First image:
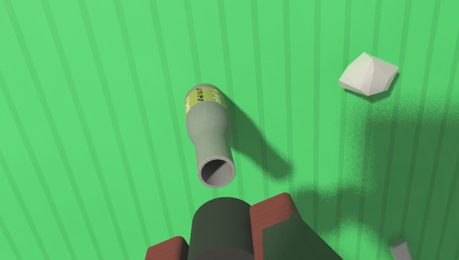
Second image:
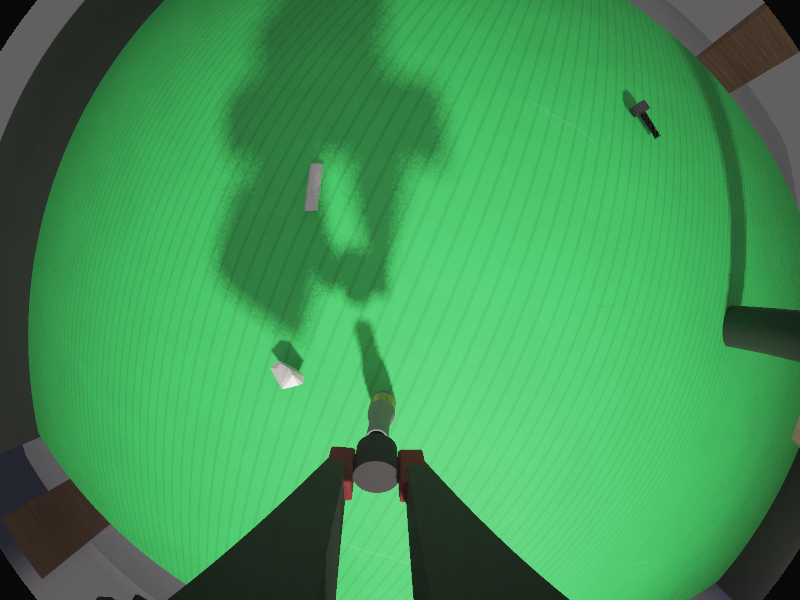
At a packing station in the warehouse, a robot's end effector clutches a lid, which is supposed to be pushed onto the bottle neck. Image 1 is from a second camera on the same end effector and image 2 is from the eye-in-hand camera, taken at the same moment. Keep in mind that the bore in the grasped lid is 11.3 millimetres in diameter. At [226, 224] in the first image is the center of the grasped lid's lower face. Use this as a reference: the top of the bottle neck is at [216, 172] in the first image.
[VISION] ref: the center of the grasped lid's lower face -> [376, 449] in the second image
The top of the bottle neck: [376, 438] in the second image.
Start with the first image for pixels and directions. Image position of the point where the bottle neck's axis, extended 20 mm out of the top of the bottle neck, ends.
[225, 224]
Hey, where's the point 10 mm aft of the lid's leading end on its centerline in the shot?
[226, 254]
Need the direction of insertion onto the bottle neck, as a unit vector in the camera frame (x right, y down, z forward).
[-0.13, -0.47, 0.87]
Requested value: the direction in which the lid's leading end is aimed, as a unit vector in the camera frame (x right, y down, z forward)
[-0.01, -0.41, 0.91]
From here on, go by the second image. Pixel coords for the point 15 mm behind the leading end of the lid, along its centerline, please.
[376, 474]
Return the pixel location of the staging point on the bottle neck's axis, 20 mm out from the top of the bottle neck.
[372, 462]
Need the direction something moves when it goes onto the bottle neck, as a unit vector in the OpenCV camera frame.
[0.01, -0.03, 1.00]
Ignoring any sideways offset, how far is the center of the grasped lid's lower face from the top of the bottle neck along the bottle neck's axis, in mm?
15.9 mm
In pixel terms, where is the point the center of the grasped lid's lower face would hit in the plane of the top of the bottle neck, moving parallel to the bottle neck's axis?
[379, 431]
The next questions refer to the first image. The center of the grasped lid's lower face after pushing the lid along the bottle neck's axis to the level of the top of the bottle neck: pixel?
[219, 184]
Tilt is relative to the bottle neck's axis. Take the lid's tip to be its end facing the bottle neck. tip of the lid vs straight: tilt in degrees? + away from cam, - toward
+5°
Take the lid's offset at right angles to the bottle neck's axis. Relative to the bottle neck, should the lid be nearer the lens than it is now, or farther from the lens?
Nearer
